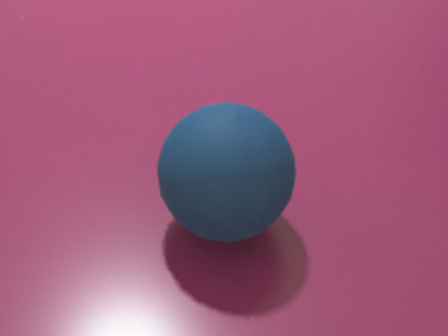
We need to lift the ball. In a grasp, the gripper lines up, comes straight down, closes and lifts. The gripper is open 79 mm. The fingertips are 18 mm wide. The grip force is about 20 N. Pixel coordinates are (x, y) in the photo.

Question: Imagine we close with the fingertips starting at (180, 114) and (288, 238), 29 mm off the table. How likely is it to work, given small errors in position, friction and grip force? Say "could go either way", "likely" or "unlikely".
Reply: likely
